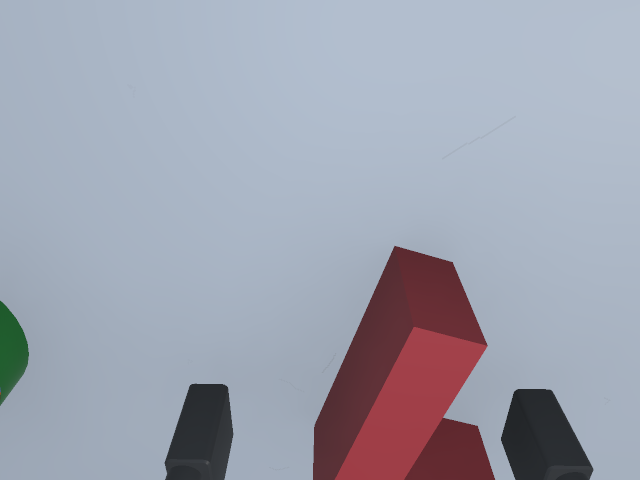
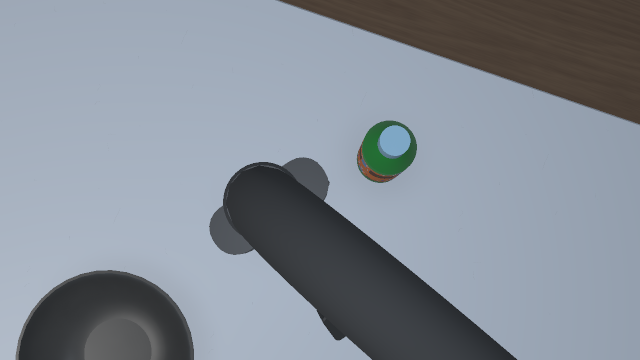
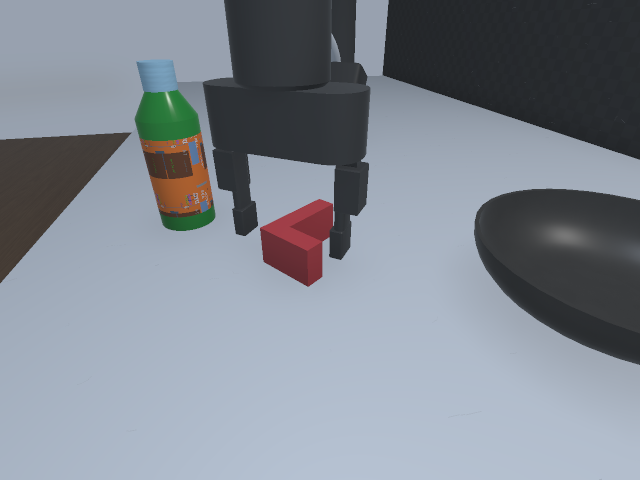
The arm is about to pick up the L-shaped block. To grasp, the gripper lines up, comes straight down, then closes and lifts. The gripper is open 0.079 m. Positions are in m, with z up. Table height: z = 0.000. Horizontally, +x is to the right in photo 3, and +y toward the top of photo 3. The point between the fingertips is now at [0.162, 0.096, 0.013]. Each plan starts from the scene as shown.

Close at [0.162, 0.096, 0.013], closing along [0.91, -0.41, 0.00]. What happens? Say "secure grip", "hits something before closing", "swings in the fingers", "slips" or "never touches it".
secure grip

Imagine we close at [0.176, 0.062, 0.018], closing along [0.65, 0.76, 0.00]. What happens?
It's held firmly, and lifts cleanly.

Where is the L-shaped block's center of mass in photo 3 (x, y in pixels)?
[299, 239]

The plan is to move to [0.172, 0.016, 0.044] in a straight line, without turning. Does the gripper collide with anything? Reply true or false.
false

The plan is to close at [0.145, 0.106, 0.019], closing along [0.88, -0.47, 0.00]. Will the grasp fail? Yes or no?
No

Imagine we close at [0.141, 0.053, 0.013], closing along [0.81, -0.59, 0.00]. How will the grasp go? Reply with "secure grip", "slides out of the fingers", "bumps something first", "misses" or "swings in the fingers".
misses

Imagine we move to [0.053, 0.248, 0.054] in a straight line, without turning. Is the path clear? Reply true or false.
false

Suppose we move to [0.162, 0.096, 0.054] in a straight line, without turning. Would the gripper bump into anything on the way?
No

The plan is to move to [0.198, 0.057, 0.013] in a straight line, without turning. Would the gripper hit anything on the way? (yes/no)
yes

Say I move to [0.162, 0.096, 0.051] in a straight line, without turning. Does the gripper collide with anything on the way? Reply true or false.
false
